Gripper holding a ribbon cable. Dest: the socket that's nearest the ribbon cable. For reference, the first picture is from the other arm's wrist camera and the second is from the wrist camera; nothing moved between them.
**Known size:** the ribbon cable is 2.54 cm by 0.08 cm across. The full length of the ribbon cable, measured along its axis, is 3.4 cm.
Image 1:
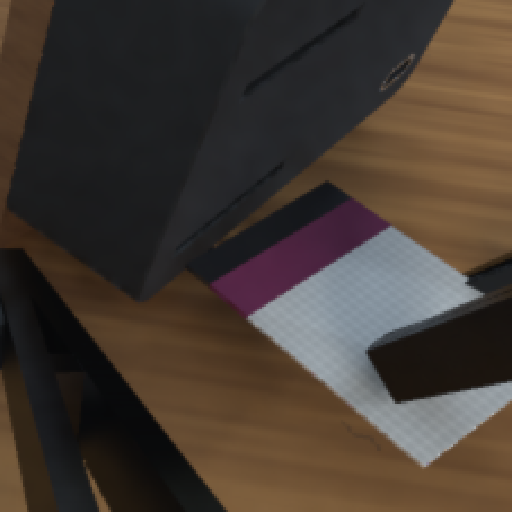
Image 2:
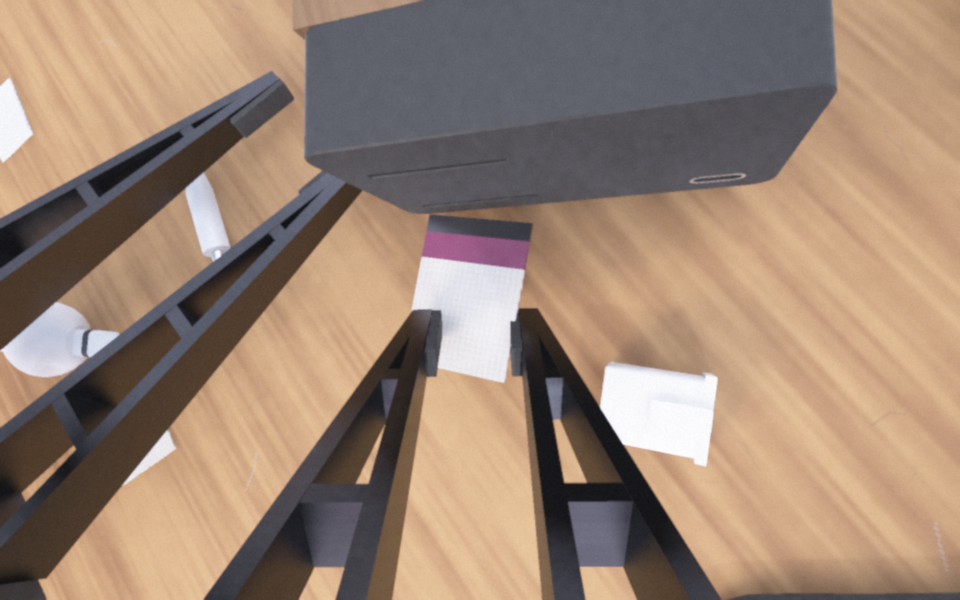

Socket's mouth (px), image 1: (232, 206)
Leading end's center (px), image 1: (258, 222)
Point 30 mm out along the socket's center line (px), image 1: (456, 345)
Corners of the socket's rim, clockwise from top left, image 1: (177, 247), (285, 160), (280, 169), (173, 256)
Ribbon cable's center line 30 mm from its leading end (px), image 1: (469, 383)
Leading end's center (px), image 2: (479, 218)
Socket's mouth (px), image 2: (478, 201)
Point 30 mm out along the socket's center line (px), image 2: (480, 337)
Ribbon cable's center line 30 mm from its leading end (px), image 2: (454, 353)
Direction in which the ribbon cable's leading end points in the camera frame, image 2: [0.18, -0.98, 0.05]
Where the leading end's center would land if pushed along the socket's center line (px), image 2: (478, 201)
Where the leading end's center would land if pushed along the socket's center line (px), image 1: (232, 206)
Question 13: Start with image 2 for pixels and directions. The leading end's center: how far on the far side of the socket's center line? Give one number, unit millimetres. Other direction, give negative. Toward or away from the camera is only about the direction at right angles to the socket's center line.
0
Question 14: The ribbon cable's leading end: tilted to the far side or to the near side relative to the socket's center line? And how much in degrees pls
Near side, 1 degree
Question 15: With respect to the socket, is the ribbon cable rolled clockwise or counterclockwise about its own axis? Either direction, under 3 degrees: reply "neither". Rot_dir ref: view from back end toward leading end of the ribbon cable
Counterclockwise
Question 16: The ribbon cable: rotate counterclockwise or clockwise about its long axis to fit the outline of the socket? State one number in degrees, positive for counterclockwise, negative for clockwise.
-7
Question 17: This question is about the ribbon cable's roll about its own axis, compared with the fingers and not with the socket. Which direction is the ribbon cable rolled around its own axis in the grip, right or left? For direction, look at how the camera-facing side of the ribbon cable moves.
Left
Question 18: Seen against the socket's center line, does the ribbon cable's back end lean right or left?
Left
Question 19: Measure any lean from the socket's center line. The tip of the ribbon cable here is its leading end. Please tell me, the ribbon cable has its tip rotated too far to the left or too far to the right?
Too far to the right.
